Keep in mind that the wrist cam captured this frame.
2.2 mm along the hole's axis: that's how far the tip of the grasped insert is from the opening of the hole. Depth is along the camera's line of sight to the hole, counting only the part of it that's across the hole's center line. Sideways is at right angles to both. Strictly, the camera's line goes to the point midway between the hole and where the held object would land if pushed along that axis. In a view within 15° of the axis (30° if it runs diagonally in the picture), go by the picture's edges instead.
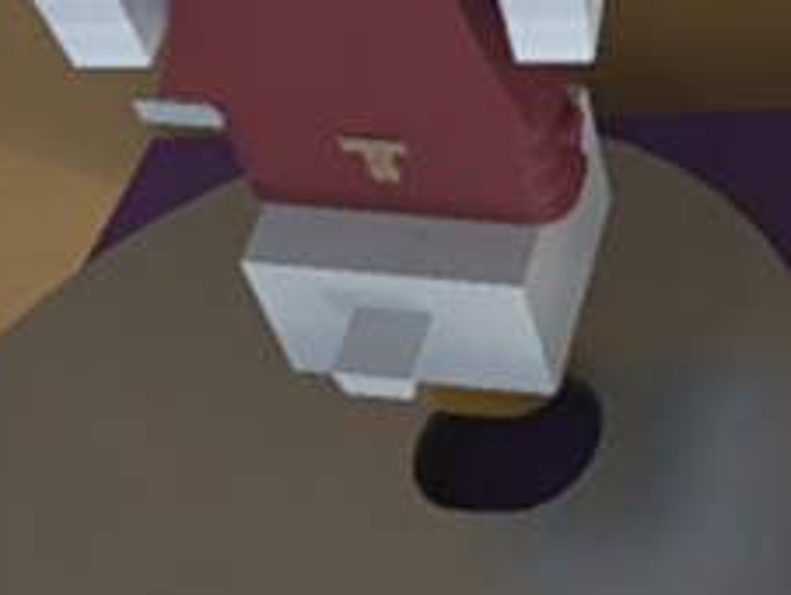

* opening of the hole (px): [507, 440]
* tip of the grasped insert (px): [488, 366]
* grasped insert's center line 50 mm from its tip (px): [374, 45]
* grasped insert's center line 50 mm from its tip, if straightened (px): [226, 45]
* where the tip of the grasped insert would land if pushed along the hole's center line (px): [498, 378]
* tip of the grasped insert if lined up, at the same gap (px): [497, 429]
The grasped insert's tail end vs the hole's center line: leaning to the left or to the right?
right
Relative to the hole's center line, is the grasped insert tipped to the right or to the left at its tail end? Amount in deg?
right, 10 deg
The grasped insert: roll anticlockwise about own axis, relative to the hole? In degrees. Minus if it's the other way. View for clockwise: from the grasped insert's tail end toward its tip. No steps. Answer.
3
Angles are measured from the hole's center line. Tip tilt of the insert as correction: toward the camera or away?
As correction, the tip should be tilted 11° toward the camera.
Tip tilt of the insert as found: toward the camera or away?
As found, the tip is tilted 11° away from the camera.
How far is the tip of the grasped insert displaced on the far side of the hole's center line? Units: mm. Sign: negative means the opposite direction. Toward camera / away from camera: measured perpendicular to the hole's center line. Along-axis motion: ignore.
7.3
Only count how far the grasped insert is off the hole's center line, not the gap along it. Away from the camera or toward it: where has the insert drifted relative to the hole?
Away from it
